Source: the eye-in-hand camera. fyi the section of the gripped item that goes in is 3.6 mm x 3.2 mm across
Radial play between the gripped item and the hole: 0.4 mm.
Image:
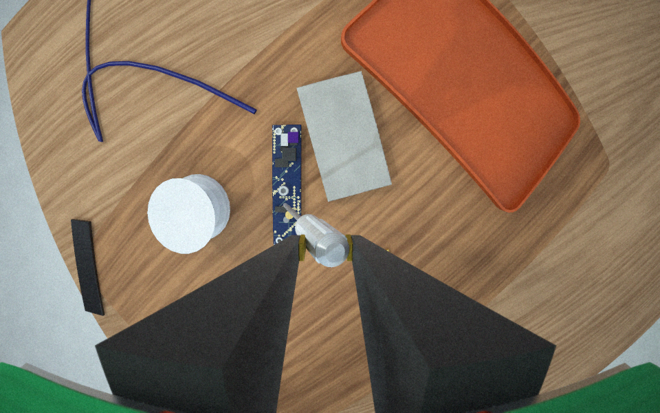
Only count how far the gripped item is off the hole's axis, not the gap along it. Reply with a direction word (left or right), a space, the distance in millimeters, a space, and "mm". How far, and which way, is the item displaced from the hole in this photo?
right 3.1 mm
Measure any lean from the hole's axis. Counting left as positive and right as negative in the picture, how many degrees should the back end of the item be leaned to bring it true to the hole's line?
16°
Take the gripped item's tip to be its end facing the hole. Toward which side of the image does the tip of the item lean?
Left
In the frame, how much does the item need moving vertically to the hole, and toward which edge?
9.2 mm, toward the top edge
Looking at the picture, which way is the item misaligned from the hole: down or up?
Down
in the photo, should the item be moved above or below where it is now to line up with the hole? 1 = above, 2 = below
1
